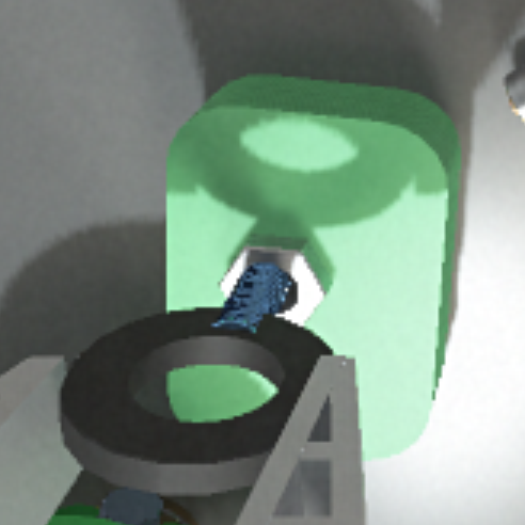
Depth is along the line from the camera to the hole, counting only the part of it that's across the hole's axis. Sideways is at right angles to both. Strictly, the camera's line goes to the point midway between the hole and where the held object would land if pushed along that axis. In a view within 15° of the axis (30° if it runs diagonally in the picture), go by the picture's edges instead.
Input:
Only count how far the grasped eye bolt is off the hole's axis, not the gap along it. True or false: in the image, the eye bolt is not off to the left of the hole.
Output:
False

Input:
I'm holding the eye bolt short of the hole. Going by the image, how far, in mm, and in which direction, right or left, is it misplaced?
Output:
1.6 mm, left

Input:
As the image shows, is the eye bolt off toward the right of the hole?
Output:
No

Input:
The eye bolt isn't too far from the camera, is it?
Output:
No, it isn't.

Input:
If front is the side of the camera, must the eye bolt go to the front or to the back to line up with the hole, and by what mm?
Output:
To the back, 0.9 mm.

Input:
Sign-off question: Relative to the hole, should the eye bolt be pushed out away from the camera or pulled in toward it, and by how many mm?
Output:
Out away from the camera, 0.9 mm

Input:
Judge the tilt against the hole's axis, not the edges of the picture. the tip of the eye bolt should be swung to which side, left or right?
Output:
right

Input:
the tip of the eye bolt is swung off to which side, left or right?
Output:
left
